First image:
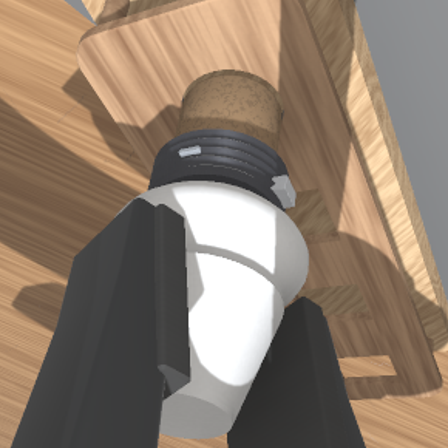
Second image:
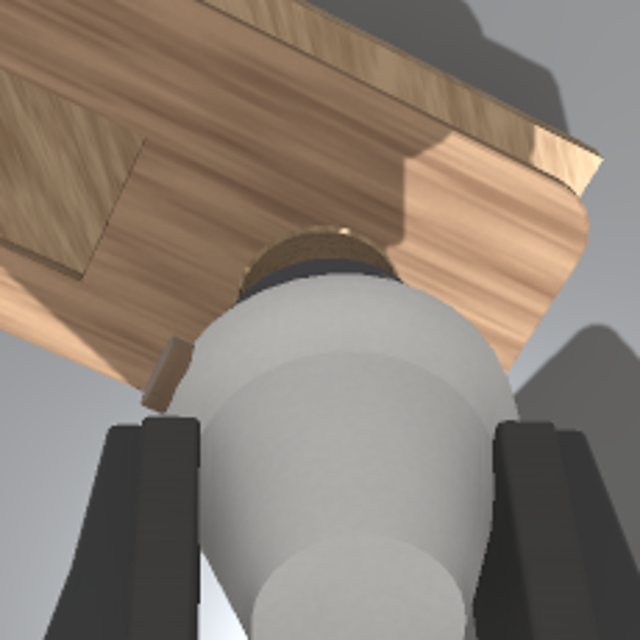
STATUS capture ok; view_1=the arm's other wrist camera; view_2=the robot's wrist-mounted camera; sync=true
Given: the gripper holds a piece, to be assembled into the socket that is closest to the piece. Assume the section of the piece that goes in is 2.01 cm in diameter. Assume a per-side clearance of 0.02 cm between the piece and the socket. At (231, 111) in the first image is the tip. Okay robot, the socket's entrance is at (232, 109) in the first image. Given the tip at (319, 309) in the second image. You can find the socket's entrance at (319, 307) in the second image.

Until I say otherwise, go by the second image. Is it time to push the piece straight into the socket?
Yes. It's lined up and straight, so slide it straight in.
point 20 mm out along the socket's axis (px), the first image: (218, 186)
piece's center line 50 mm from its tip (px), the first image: (193, 325)
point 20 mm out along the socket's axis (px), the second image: (327, 377)
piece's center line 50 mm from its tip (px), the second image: (345, 519)
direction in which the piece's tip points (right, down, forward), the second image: [0.03, -0.53, 0.85]
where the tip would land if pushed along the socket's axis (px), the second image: (319, 307)
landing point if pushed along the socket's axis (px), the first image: (232, 109)
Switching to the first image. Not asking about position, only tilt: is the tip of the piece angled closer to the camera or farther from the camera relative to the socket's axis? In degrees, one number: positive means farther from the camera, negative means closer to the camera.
0
